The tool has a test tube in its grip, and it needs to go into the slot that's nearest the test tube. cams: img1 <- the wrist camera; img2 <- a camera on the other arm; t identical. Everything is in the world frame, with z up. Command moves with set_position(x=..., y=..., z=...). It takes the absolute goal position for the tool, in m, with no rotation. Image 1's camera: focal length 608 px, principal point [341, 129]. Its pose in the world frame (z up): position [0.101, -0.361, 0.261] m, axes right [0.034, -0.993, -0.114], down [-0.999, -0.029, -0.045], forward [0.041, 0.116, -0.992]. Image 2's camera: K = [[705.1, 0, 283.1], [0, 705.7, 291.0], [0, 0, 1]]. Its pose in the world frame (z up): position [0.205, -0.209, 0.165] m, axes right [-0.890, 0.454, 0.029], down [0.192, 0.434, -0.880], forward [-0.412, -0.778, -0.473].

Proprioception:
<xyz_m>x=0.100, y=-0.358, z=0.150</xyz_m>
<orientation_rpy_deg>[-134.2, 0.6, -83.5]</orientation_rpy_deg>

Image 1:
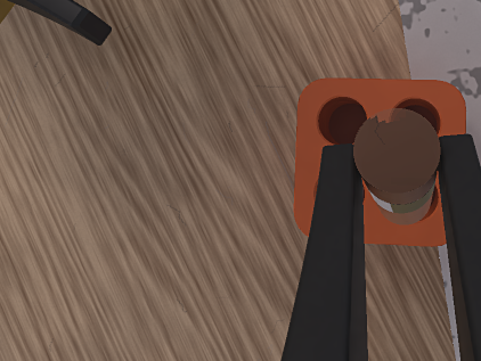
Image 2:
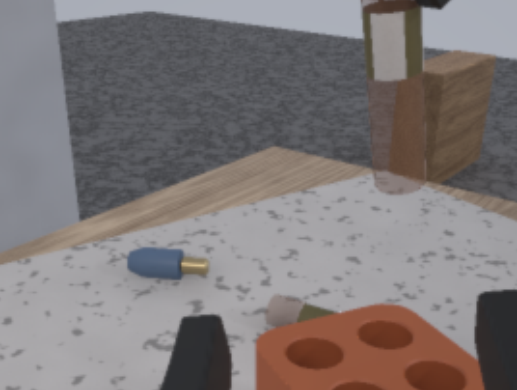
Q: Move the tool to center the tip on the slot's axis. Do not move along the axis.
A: set_position(x=0.097, y=-0.361, z=0.150)

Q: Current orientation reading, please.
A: [-134.2, 0.6, -83.5]
